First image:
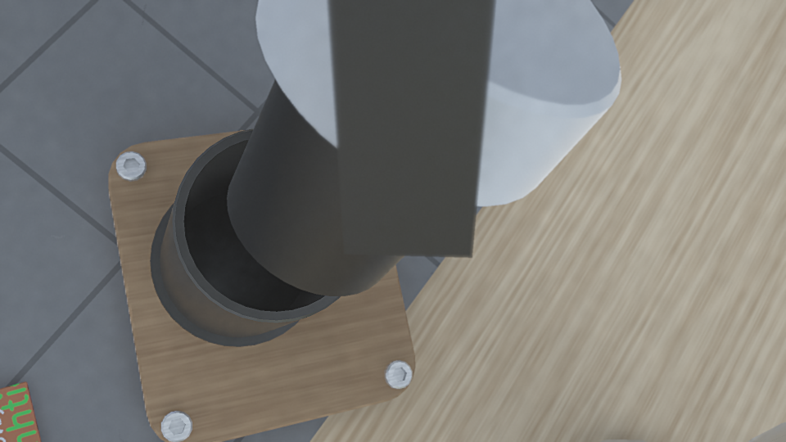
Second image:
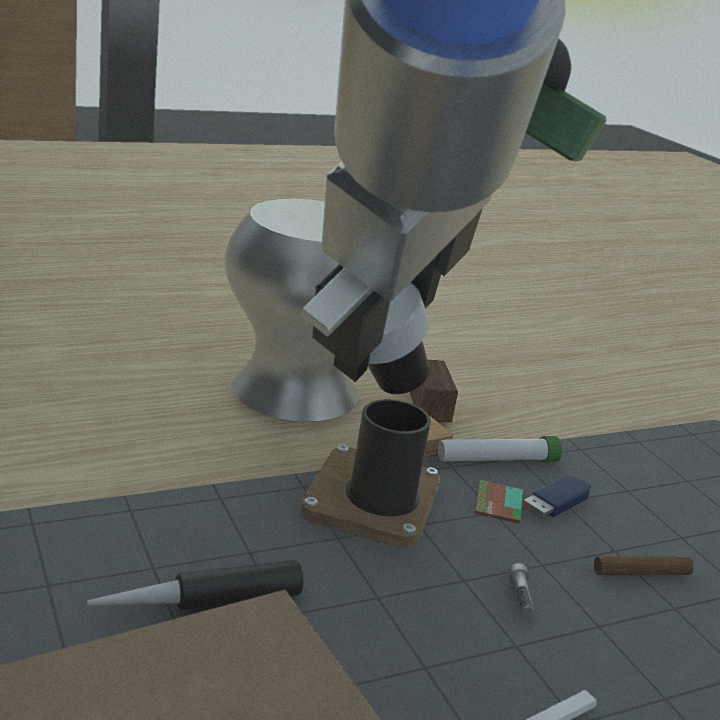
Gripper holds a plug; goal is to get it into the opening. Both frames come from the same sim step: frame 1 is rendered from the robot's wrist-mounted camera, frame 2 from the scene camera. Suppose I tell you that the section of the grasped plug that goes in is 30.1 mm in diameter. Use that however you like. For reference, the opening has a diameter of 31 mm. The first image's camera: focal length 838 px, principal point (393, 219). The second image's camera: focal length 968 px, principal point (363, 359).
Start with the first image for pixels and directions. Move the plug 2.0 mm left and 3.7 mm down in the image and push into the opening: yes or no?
No. That move goes the wrong way. Tilt the plug's rear end 13.1° left and 28.3° down in the image, pivoting on its tip. Move the plug 2.0 mm left and 3.7 mm up in the image. Then guide it straight in.
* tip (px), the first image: (312, 221)
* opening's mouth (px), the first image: (275, 222)
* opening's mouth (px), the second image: (396, 415)
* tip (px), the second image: (403, 373)
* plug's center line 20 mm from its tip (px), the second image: (391, 346)
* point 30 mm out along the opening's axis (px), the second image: (406, 361)
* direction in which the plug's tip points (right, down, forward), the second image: [0.30, 0.68, 0.67]
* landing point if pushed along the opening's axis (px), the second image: (396, 411)
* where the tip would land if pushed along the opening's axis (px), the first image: (285, 244)
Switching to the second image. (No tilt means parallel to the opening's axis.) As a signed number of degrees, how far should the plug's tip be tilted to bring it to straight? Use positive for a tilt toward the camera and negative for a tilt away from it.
+22.9°
